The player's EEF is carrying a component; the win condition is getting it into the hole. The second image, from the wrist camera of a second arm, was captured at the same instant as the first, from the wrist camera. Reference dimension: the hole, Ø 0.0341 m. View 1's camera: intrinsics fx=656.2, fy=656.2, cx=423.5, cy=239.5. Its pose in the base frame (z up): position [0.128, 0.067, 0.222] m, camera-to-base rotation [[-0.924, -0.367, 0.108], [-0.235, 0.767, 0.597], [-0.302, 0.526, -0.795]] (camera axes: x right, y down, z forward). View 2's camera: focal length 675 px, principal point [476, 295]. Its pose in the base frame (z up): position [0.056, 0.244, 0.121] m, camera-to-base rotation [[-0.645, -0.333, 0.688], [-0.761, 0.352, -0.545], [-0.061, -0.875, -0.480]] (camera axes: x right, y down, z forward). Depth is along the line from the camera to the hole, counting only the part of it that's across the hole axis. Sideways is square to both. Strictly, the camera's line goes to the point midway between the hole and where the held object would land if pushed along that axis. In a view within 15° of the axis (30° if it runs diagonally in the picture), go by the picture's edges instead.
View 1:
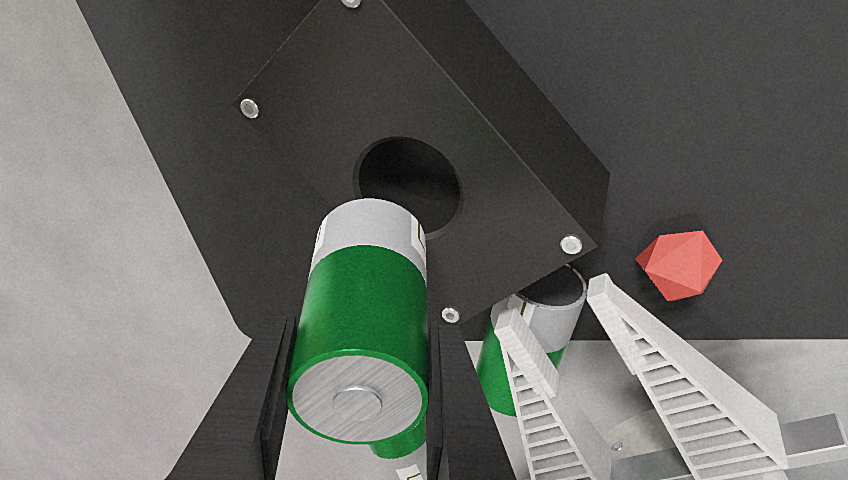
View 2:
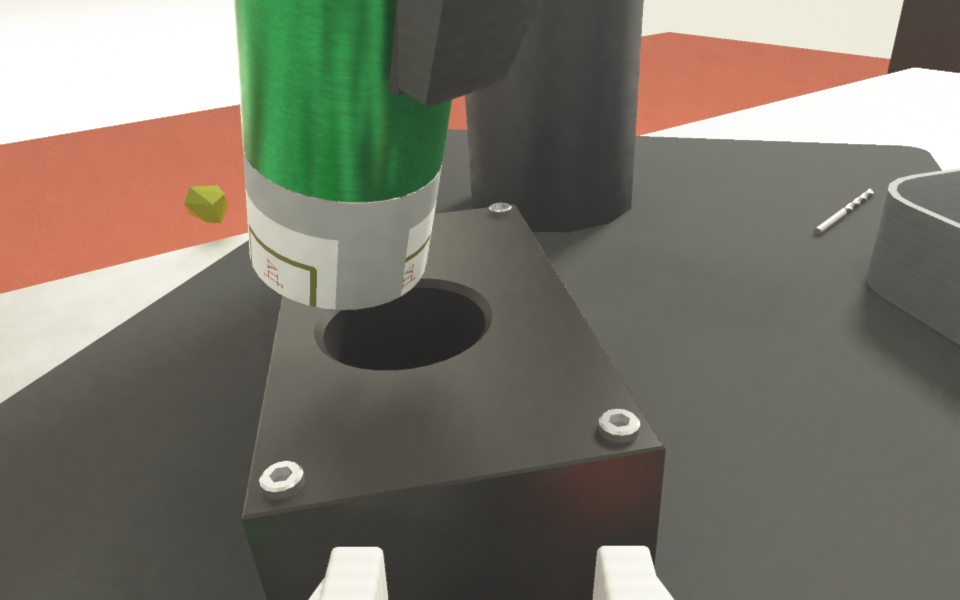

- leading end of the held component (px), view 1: [371, 243]
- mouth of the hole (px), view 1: [406, 190]
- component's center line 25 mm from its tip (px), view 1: [366, 297]
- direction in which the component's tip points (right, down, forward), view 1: [-0.01, -0.59, 0.81]
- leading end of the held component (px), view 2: [340, 251]
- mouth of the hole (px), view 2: [403, 319]
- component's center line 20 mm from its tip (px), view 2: [345, 161]
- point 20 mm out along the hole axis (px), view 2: [392, 231]
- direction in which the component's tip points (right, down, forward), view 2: [-0.17, 0.74, 0.65]
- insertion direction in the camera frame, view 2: [0.06, 0.87, 0.48]
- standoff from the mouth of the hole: 18.4 mm
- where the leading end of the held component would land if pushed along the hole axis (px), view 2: [354, 333]
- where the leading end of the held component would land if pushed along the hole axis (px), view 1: [392, 213]

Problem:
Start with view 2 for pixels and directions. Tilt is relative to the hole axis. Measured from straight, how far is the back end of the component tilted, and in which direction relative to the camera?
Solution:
15.3°, toward the camera

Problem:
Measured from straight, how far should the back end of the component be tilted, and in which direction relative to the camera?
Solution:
15.3°, away from the camera

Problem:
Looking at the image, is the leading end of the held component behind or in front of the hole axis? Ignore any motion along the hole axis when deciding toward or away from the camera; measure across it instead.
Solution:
in front
